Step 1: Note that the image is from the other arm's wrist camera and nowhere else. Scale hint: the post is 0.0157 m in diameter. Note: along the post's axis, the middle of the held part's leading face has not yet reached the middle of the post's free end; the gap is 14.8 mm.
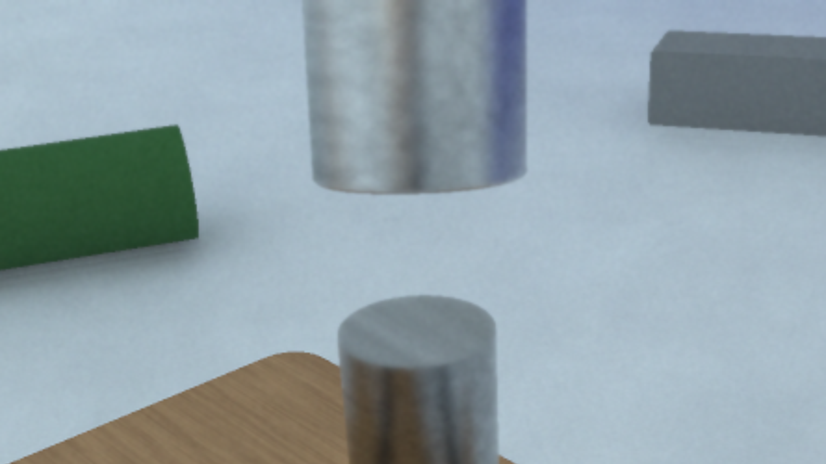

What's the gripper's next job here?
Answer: Swing the held part's top 12° closer to the camera, pivoting on its lower end. Shift the held part 1 mm left and 2 mm closer to the camera. Then slide it straight on.

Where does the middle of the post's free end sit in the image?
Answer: [416, 329]

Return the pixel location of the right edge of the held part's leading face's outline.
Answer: [526, 173]

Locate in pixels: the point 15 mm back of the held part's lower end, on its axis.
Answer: [414, 7]

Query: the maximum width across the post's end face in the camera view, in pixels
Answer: 158 px

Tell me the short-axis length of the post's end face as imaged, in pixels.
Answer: 72 px

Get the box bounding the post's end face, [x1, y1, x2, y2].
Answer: [337, 295, 495, 367]

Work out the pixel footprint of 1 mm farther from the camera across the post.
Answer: 4.6

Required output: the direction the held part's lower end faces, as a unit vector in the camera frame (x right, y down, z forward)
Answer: [0.04, 0.93, 0.37]

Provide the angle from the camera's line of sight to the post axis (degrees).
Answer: 63°

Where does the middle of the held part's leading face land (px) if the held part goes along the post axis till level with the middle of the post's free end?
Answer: [427, 320]

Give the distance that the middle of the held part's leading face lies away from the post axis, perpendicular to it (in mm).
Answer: 2 mm
